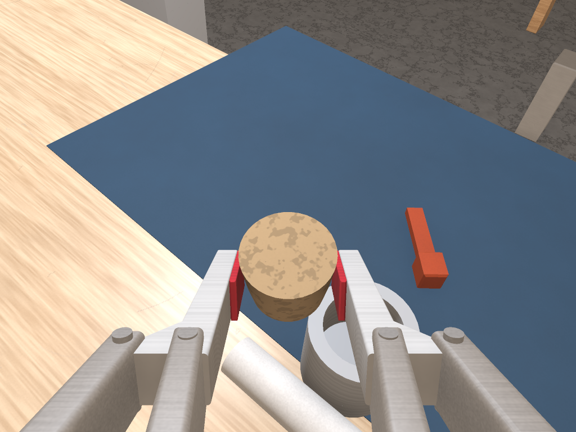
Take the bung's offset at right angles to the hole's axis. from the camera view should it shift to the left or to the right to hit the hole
to the right
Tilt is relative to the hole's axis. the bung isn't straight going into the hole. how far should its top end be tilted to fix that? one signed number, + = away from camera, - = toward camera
+7°
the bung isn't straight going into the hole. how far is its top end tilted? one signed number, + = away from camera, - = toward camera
-7°
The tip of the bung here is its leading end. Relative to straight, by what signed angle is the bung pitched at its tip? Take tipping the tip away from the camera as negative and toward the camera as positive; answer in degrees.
-7°
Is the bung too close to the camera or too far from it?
Too far
